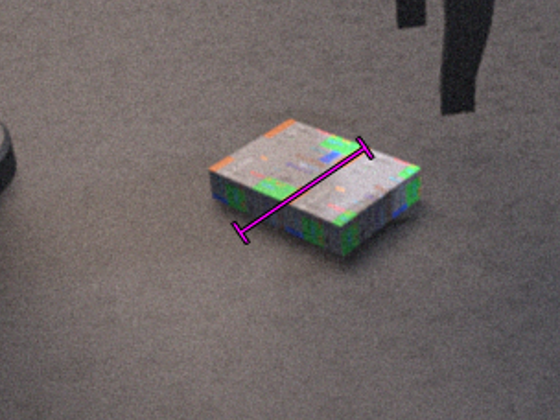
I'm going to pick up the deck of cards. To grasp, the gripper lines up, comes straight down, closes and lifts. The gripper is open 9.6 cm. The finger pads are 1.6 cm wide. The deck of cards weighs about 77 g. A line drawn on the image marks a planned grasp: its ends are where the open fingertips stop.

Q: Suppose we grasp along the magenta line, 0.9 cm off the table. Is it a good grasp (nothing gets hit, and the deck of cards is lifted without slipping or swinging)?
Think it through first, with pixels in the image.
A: Open fingertips: (240, 232) and (365, 147)
Way in: clear.
The fingers overlap it by 0.8 cm from their tips.
Width at the pads: 6.2 cm
Once gripped, the pads press on it head-on.
Weight: about 77 g
Center of mass: (314, 183), 0.1 cm horizontally from the middle of where it's gripped
The pads can hold that.
Answer: Yes
